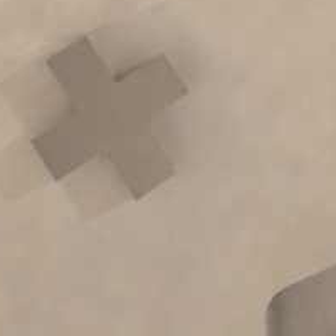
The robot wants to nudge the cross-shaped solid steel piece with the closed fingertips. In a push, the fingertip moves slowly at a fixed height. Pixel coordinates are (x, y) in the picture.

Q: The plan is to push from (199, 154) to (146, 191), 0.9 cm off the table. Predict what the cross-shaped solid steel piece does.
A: It slides, and turns clockwise by about 20° (seen from above).
